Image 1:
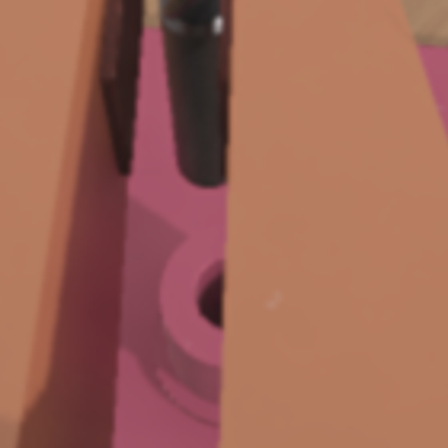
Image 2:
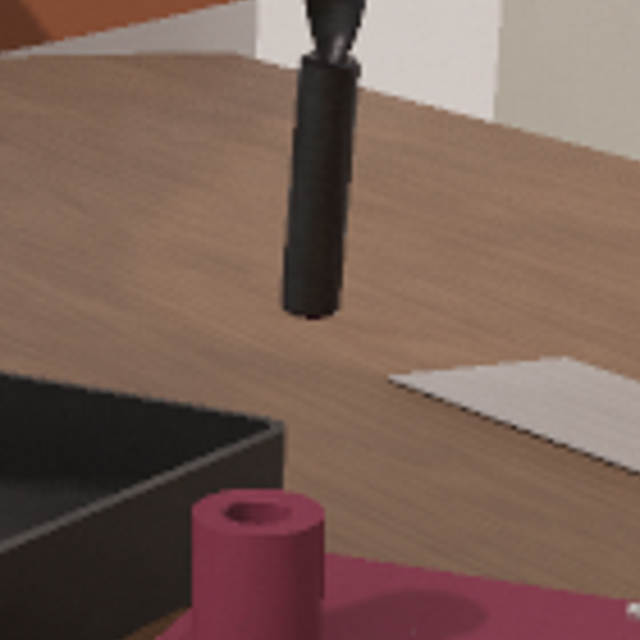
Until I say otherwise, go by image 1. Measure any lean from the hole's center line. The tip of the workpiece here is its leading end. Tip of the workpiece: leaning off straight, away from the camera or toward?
Toward
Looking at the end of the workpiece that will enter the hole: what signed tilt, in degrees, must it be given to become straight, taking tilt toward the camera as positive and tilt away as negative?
-4°
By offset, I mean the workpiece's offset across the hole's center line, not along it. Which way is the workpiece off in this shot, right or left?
It's off to the left.
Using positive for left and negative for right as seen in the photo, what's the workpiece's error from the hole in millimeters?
+1.6 mm
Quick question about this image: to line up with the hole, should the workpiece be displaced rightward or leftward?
It should be displaced rightward.
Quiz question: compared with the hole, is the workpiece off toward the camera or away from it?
Away from it
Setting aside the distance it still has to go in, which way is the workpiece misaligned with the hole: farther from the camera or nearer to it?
Farther
